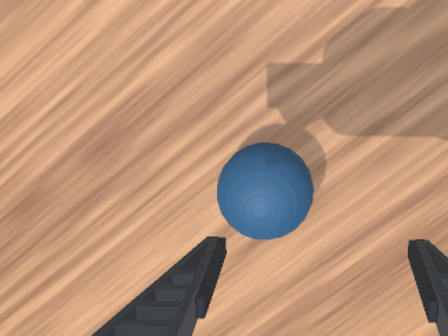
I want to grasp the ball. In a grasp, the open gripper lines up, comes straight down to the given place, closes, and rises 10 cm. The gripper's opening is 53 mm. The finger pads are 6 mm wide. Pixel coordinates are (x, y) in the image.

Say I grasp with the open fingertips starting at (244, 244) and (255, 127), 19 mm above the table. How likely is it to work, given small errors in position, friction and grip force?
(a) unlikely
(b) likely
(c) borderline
b
